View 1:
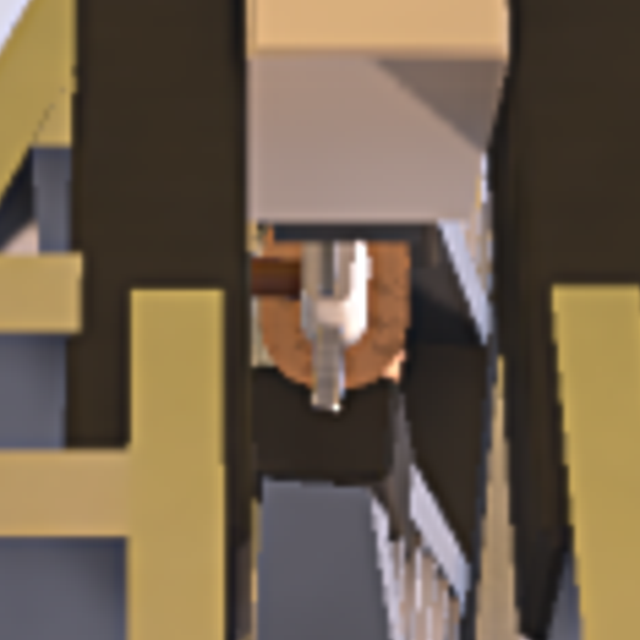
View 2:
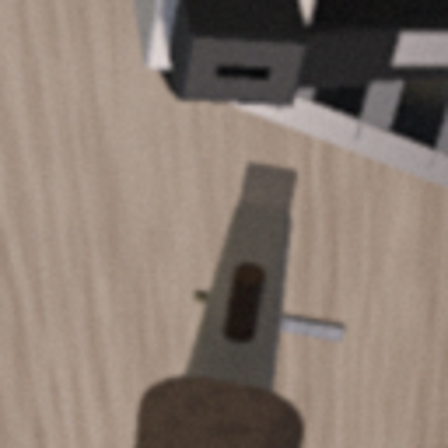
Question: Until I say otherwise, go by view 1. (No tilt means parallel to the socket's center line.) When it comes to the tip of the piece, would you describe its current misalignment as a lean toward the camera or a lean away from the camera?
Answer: Toward

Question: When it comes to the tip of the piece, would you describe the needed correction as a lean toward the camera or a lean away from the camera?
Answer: Away
